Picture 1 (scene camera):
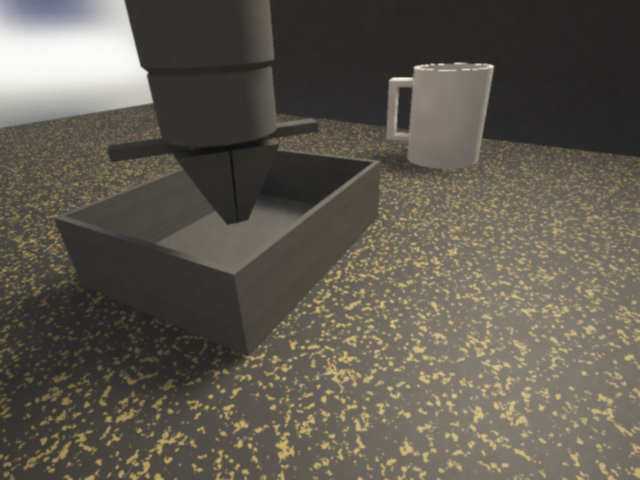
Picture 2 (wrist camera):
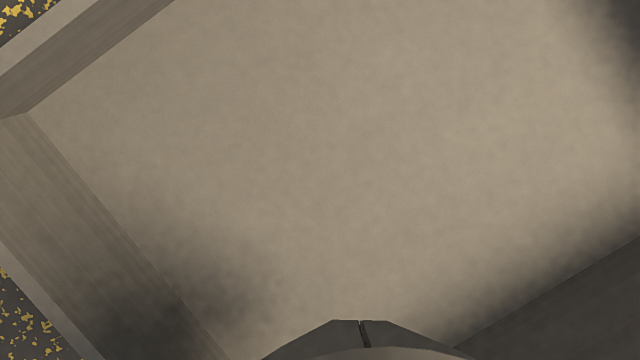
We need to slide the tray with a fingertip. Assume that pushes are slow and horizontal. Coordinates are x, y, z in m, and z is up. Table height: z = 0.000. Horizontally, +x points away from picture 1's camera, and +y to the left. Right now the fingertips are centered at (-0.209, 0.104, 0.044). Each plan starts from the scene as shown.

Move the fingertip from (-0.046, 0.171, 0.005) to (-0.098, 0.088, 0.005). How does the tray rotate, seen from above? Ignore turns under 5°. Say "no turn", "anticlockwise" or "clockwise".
clockwise

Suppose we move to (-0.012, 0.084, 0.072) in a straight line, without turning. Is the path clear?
Yes.

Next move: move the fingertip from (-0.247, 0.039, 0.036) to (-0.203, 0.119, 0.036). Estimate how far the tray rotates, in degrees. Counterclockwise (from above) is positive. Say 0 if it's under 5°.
-27
